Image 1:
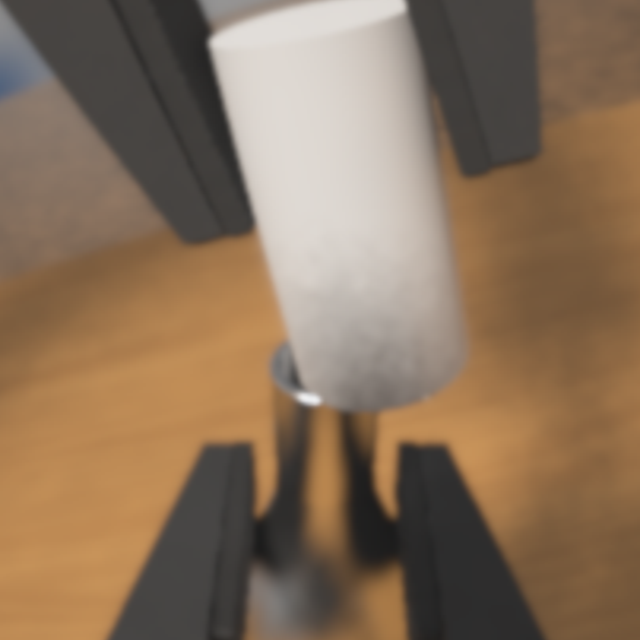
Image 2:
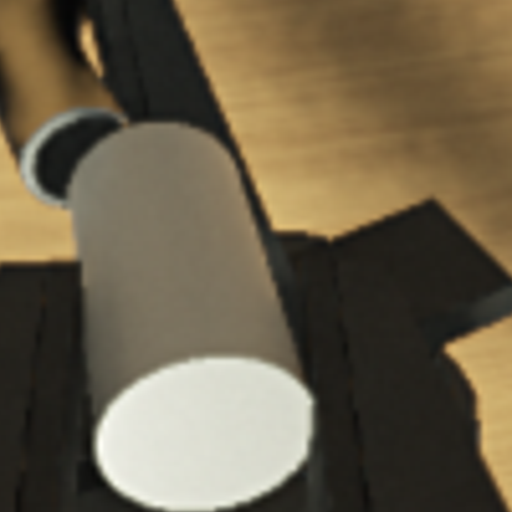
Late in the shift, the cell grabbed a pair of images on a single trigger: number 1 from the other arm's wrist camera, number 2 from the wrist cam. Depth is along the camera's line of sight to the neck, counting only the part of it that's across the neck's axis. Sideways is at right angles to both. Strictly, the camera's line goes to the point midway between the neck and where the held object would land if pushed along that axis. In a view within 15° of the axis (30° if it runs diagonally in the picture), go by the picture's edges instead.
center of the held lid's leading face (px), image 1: (384, 359)
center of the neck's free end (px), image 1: (325, 362)
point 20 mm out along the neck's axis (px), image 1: (326, 152)
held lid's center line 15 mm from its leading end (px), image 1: (350, 193)
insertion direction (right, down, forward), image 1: [-0.02, 0.82, 0.57]
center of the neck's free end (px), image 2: (80, 160)
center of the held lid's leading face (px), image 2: (154, 193)
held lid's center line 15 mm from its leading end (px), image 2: (179, 309)
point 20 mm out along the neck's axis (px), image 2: (163, 316)
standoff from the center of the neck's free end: 3.1 mm
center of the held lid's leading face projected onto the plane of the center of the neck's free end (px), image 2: (141, 172)
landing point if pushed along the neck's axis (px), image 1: (382, 387)
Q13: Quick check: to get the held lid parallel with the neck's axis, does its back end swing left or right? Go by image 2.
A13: right
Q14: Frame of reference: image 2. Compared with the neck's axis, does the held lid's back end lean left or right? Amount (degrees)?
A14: 11° left
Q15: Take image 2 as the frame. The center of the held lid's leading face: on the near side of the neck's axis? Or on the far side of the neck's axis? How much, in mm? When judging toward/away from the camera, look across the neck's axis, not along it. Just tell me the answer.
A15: 4.3 mm to the far side
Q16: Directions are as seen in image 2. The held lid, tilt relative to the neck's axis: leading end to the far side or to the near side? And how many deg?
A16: 7° to the far side
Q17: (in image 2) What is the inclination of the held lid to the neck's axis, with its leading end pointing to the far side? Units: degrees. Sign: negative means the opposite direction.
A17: 7
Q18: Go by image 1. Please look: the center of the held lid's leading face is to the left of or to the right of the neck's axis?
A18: right
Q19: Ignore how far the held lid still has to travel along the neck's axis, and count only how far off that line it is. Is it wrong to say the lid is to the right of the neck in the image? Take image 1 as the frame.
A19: No
